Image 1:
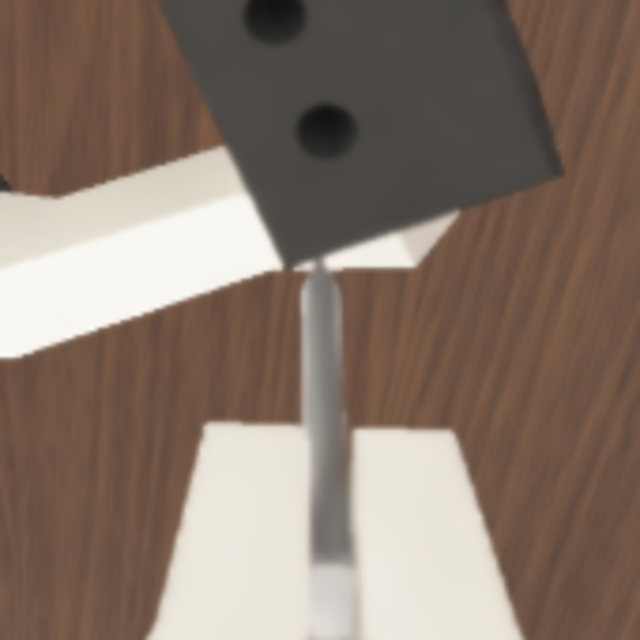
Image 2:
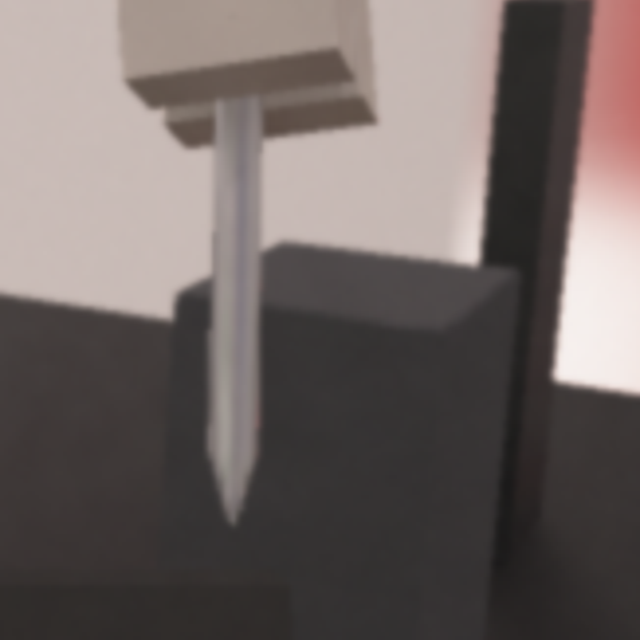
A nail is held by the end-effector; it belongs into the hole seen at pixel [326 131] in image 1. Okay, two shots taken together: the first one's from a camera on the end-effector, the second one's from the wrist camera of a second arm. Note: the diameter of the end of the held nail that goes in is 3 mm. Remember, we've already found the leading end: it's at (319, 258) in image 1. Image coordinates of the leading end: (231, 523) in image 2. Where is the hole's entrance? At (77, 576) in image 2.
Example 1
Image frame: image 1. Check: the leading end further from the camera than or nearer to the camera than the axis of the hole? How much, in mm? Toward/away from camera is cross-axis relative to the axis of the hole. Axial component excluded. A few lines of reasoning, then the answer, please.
Image 1: leading end at (319, 258), hole at (326, 131)
Image 2: leading end at (231, 523), hole at (77, 576)
Let g be the gap along the axis, d the offset away from image 1's camera, and s the offset to the right in image 1
s ≈ -0.9 mm
In image 1 it looks 10.1 mm out along the axis: 0.47 g + 0.88 d + 0.01 s = 10.1
In image 2 it looks 3.1 mm out along the axis: 1.0 g + 0.01 d - 0.05 s = 3.1
Solving: g = 3.0 mm, d = 9.9 mm
Final answer: 9.9 mm further

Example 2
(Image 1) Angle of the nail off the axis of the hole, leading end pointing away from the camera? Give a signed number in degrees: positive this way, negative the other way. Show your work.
If it were straight, the nail would be seen about 32° from end-on
It's seen about 36° from end-on
Its back end leans 36 - 32 = 4° further from the camera, so its leading end points nearer to the camera
Final answer: -4

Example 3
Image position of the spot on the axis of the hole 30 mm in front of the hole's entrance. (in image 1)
(336, 354)

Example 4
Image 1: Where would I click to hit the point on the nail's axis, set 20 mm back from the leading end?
(324, 428)

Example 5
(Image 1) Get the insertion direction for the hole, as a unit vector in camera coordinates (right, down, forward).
[0.03, -0.40, 0.92]

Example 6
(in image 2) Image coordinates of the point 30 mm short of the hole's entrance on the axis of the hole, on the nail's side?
(64, 118)

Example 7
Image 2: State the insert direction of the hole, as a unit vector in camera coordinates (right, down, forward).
[0.00, 0.97, -0.24]

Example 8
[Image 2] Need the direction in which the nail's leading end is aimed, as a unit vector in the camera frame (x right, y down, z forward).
[-0.06, 0.97, -0.22]

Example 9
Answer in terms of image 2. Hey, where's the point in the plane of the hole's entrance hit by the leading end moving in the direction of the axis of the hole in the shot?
(234, 572)

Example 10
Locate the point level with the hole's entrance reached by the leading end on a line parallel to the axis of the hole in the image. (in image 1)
(319, 239)

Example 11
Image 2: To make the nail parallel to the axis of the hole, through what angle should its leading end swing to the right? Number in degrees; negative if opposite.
4

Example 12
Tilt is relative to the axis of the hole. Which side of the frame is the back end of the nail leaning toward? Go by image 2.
Right

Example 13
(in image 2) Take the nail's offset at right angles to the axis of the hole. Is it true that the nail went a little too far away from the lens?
No

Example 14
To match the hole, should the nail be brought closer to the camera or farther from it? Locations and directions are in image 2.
Farther
